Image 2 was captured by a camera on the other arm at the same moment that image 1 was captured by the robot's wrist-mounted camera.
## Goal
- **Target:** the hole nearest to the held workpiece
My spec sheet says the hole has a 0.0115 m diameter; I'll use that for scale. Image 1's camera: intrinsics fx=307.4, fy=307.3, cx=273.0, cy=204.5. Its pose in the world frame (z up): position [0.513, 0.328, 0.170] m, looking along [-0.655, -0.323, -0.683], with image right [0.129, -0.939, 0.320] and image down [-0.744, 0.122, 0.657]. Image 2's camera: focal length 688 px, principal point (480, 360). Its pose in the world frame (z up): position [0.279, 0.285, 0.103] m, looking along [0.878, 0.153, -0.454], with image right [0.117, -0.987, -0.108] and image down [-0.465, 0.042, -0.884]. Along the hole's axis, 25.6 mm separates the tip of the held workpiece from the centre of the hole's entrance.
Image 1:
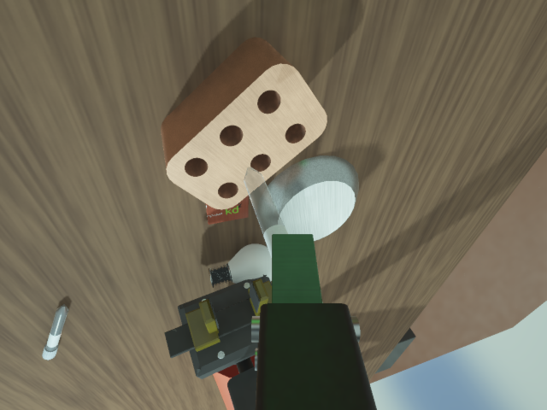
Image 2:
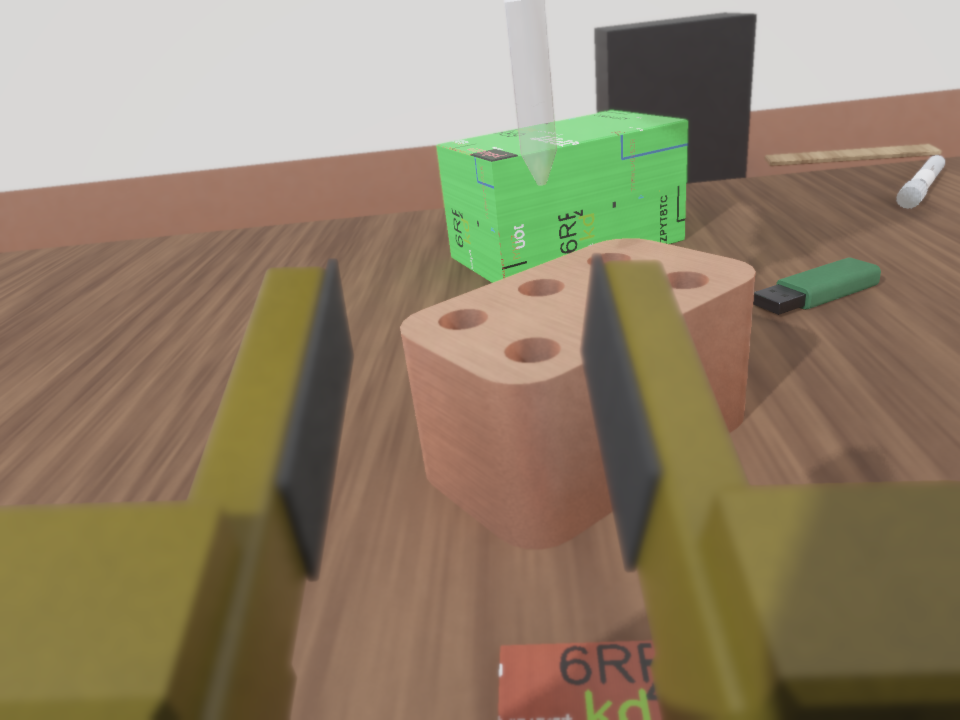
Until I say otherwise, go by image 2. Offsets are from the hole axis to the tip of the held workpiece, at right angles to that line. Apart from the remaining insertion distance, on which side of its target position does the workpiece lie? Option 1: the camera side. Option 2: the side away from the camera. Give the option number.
1
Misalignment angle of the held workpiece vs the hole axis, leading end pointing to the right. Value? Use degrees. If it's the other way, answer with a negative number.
2
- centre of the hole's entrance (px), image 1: (231, 136)
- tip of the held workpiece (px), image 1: (249, 168)
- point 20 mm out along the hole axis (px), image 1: (241, 159)
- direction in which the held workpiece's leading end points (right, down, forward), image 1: [-0.29, -0.68, 0.67]
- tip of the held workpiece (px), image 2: (541, 184)
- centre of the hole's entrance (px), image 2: (541, 287)
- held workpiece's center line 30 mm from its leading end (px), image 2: (528, 39)
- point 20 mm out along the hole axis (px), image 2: (535, 207)
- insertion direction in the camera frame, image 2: [0.11, 0.88, 0.45]
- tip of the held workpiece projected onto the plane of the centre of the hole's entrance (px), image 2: (549, 289)
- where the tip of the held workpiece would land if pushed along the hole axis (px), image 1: (235, 138)
